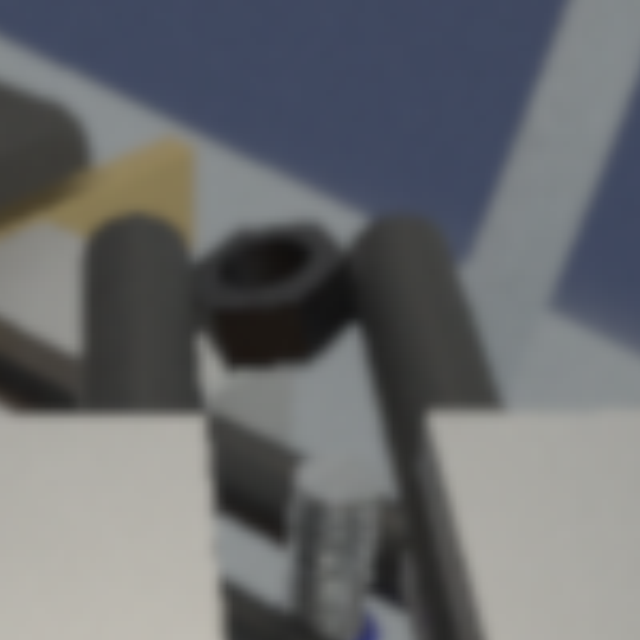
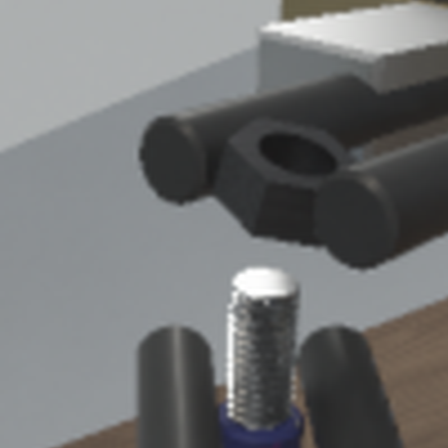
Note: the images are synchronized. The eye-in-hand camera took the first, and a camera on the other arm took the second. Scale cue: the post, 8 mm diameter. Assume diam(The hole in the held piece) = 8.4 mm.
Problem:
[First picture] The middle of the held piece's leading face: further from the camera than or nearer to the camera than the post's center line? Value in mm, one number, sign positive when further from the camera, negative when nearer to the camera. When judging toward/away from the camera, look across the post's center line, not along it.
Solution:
5
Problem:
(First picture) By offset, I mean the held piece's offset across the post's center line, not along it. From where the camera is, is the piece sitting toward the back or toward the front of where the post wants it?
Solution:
back
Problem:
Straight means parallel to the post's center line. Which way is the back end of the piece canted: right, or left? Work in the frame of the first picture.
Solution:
It's canted left.
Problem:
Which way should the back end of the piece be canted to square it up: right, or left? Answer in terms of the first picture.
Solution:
It should be canted right.
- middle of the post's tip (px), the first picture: (339, 477)
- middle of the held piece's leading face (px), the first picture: (281, 328)
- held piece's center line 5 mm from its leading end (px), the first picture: (269, 280)
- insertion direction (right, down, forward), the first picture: [0.00, 0.89, 0.45]
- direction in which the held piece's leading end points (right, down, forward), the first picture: [0.28, 0.86, 0.43]
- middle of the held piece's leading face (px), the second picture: (280, 209)
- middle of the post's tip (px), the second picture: (267, 282)
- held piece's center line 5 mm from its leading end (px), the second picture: (293, 169)
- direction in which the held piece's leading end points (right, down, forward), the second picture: [-0.19, 0.77, 0.61]
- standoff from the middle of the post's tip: 12 mm
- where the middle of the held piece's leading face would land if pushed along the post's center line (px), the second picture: (274, 313)
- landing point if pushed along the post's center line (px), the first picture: (273, 441)
